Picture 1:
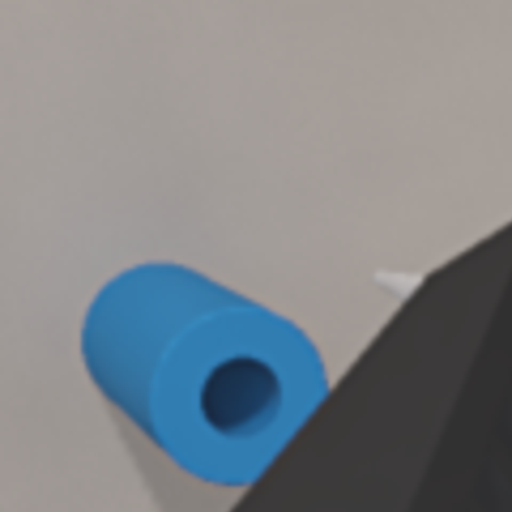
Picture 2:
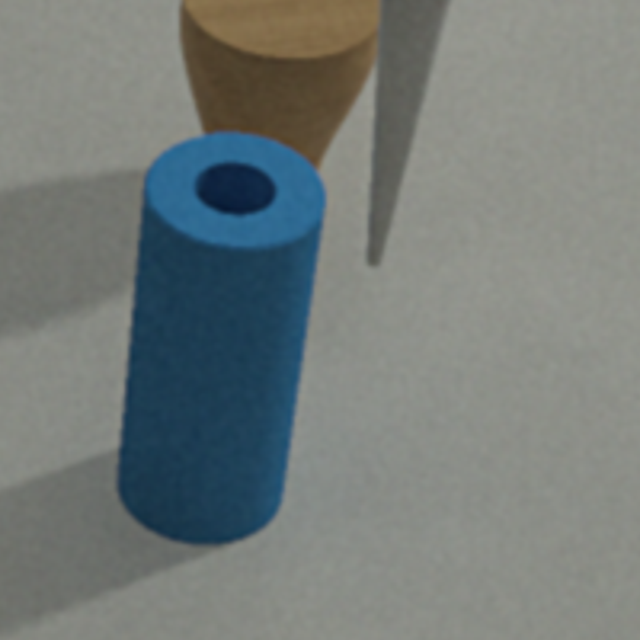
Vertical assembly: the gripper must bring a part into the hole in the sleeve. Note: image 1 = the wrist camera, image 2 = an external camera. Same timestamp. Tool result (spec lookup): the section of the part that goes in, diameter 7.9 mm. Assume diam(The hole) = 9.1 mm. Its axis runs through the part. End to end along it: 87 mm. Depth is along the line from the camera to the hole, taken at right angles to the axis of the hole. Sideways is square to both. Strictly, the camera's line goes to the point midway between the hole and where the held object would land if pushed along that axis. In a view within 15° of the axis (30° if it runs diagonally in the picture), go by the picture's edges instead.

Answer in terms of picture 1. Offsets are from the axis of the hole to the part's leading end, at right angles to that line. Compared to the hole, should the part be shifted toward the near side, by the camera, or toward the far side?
Toward the near side, 6.9 mm.

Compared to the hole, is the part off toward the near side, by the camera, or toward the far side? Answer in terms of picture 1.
Toward the far side, 6.9 mm.

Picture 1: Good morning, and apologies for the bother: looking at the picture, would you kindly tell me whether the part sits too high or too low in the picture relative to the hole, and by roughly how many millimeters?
Too high, by 18.7 mm
